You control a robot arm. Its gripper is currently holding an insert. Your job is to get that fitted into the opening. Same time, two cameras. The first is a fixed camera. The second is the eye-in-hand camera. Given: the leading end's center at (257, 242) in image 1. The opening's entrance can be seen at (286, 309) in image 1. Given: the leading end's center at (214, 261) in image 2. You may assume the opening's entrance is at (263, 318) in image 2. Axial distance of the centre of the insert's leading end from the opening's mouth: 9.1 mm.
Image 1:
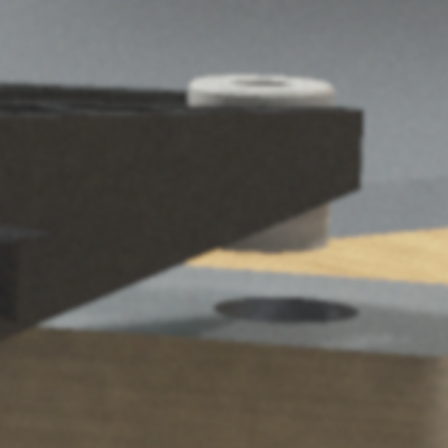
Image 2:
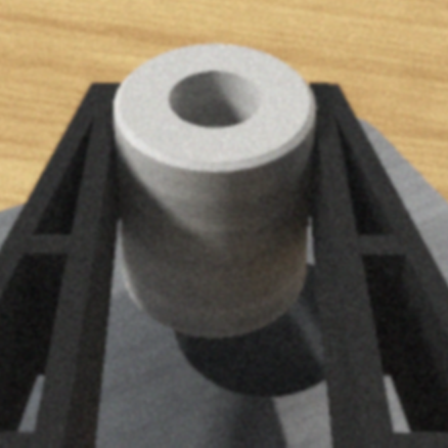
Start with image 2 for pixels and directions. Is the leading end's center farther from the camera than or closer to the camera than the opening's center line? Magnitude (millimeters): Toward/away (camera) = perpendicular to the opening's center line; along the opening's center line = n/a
0.2 mm closer
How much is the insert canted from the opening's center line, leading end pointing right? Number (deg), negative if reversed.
0.0
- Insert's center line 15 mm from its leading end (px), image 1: (260, 138)
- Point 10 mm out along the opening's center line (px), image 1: (288, 240)
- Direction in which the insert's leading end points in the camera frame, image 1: [-0.04, 0.98, 0.19]
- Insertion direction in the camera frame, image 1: [-0.04, 0.98, 0.19]
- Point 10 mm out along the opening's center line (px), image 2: (265, 256)
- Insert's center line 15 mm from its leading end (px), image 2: (214, 158)
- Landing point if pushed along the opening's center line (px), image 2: (214, 318)
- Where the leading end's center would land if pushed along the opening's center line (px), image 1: (255, 304)
